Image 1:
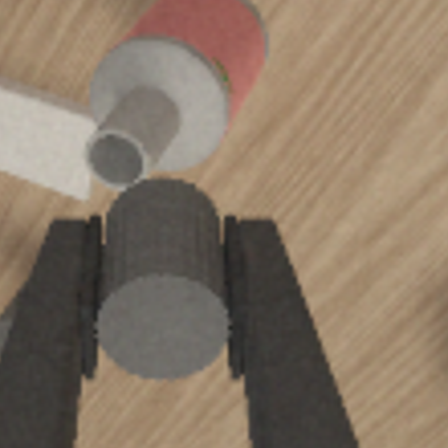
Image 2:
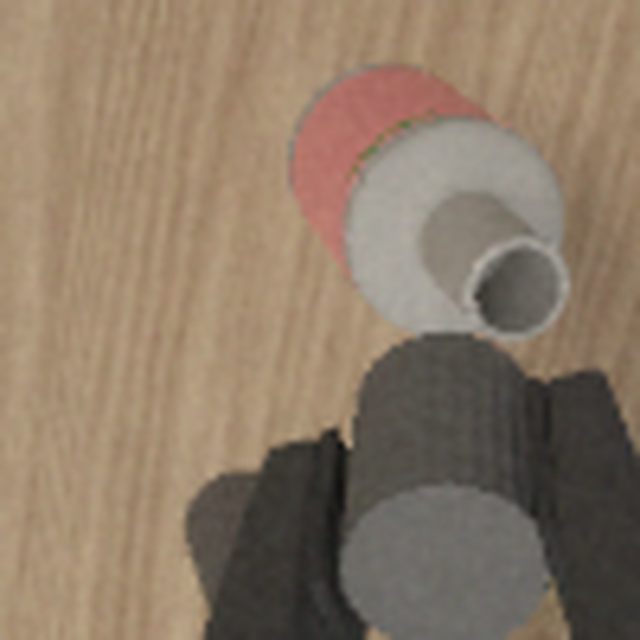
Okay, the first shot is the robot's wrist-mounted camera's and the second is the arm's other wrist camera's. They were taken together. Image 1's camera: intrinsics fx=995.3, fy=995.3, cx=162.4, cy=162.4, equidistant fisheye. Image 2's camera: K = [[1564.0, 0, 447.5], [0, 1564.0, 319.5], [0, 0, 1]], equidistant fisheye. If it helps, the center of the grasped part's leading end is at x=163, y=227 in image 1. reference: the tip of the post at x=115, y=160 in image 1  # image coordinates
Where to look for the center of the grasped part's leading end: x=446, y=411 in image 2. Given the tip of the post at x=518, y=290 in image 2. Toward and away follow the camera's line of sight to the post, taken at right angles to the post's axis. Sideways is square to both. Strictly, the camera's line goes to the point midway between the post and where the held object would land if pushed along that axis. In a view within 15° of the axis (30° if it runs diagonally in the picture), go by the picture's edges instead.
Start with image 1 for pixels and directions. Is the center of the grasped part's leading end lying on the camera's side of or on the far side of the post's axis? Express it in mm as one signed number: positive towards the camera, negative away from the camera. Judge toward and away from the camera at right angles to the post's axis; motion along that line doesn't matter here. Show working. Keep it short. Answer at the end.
Image 1: leading end at x=163, y=227, post at x=115, y=160
Image 2: leading end at x=446, y=411, post at x=518, y=290
Let g be the gap along the axis, d the offset away from image 1's camera, and s the offset to the right in image 1
s ≈ 12.8 mm
In image 1 it looks 3.9 mm out along the axis: 0.59 g + 0.81 d - 0.05 s = 3.9
In image 2 it looks 3.4 mm out along the axis: 0.47 g - 0.5 d - 0.73 s = 3.4
Solving: g = 18.6 mm, d = -8.0 mm
Answer: 8.0

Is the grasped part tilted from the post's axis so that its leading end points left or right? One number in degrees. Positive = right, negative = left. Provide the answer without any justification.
-15

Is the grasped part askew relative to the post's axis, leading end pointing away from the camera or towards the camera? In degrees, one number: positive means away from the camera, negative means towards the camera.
11
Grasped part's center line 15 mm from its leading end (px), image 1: x=163, y=281
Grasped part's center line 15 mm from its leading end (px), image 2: x=446, y=496
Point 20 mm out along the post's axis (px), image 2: x=584, y=356
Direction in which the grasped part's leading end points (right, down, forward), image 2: [0.00, -0.47, 0.88]
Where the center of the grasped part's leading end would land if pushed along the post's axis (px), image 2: x=397, y=345
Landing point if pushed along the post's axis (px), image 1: x=196, y=171
